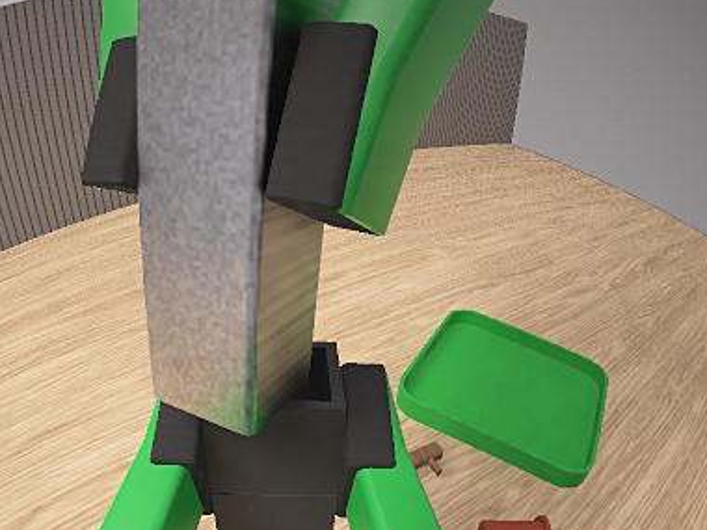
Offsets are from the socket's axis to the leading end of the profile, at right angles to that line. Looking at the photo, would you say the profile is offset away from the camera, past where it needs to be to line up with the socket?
No

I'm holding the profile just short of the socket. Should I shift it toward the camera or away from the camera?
I should shift it away from the camera.

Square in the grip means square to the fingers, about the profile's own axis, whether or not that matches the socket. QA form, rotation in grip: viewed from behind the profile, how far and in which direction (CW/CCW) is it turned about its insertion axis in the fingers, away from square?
3° CW

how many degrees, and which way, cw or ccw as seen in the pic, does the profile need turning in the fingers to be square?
3° ccw

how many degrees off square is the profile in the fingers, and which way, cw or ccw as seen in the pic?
3° cw

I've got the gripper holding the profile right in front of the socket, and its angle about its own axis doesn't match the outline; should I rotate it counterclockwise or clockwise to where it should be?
Rotate it 28° counterclockwise.

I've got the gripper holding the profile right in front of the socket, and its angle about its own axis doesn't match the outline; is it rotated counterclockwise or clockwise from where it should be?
It's rotated 28° clockwise from where it should be.

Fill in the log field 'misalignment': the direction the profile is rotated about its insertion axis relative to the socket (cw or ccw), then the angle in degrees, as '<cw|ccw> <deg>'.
cw 28

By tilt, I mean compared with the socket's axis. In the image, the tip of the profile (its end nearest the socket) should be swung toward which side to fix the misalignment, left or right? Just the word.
right

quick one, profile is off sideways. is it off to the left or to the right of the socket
to the left

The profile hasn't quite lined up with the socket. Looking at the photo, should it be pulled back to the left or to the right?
It should be pulled back to the right.
